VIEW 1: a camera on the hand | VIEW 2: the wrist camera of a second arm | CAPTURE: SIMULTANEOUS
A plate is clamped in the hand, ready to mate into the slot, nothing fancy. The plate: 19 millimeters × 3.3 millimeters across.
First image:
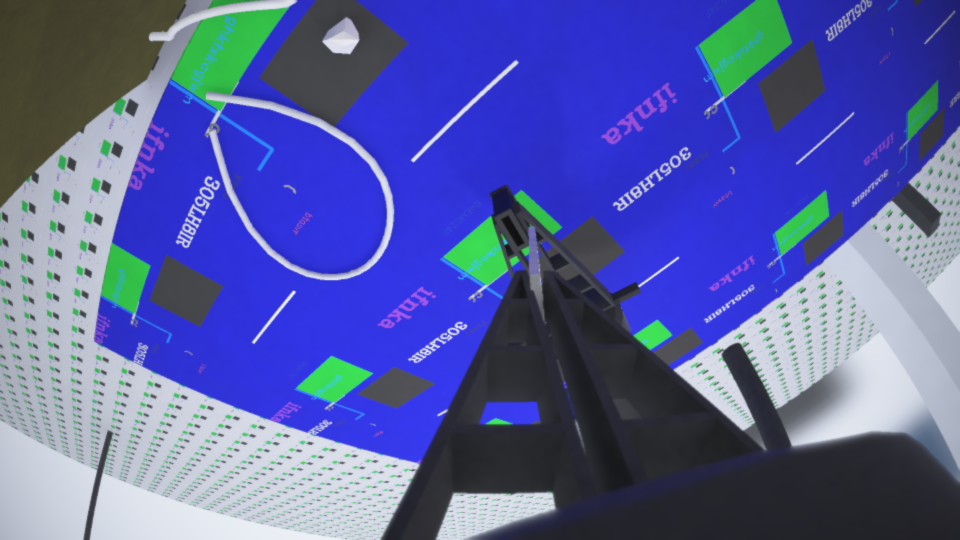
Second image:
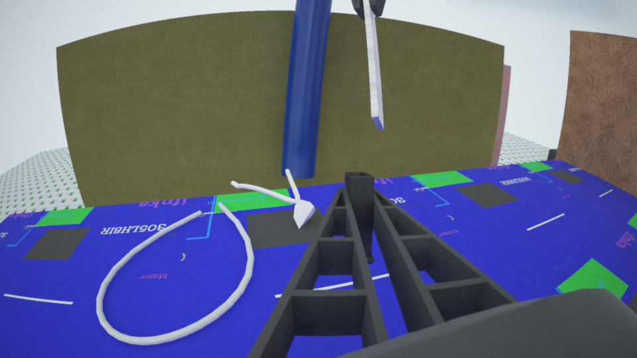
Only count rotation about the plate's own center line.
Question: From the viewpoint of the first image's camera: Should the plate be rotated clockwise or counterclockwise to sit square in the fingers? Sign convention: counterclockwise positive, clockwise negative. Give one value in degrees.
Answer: -9
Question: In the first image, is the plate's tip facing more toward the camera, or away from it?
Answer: Away
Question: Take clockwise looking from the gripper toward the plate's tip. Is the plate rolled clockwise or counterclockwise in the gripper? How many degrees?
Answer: 9 degrees counterclockwise
